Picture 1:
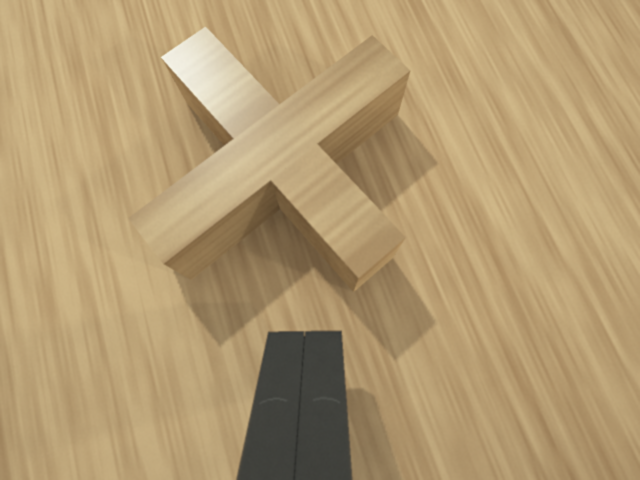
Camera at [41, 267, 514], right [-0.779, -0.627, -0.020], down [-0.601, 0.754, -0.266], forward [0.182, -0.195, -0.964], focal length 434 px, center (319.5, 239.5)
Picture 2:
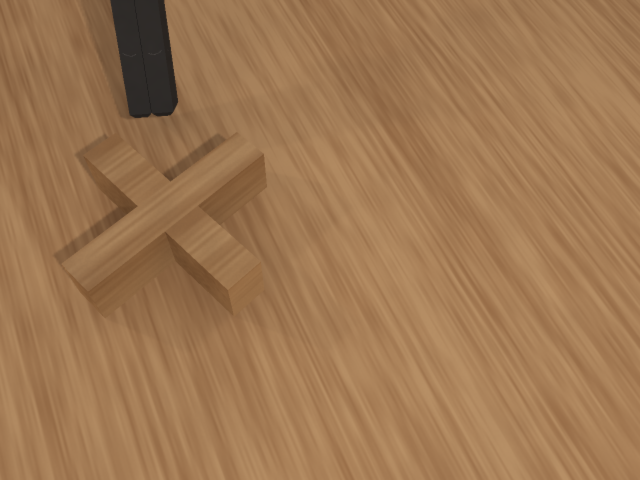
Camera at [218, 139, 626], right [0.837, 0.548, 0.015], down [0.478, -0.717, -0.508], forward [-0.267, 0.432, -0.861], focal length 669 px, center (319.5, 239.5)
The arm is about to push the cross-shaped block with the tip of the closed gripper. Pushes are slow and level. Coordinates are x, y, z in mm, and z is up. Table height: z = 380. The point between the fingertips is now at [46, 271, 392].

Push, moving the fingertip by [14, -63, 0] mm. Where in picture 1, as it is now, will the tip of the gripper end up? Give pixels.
[401, 166]

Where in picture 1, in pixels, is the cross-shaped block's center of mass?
[279, 160]

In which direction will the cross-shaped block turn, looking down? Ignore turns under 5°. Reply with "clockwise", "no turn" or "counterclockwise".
counterclockwise
